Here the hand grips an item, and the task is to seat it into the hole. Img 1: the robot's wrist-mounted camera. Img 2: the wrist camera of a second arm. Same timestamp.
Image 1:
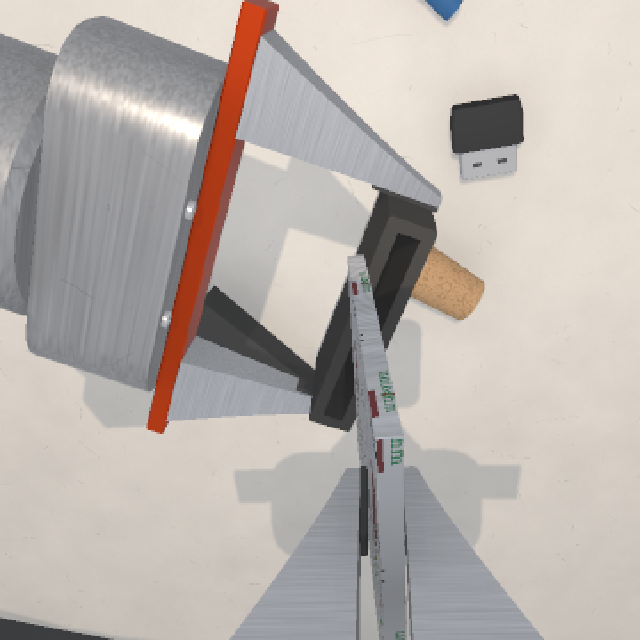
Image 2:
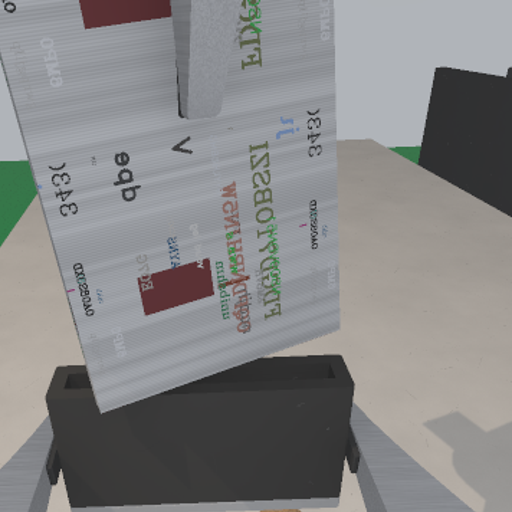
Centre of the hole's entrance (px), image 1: [367, 335]
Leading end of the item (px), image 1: [360, 357]
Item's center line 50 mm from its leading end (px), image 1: [376, 463]
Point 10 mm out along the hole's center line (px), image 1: [367, 353]
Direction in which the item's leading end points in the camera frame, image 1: [-0.05, -0.49, 0.87]
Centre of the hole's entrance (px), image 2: [198, 375]
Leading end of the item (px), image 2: [224, 365]
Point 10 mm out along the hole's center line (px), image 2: [197, 339]
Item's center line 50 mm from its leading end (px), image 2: [193, 138]
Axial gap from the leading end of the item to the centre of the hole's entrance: 3 mm
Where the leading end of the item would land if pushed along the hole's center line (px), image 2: [224, 374]
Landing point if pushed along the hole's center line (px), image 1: [360, 352]

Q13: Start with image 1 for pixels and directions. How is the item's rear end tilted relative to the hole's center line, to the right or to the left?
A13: Right

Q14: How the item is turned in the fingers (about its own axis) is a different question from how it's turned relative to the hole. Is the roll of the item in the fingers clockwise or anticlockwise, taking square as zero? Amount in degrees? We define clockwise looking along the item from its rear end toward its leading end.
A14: 0°

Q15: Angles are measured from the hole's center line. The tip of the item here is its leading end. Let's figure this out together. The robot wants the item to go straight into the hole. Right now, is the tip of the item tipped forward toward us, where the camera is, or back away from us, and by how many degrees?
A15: Back away from us, 5 degrees.

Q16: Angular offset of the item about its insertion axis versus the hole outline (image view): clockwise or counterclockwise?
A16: counterclockwise

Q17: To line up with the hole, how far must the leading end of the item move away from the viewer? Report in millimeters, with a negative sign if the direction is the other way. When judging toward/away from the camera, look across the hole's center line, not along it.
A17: -6

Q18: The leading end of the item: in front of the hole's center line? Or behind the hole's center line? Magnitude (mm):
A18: Behind, 6 mm
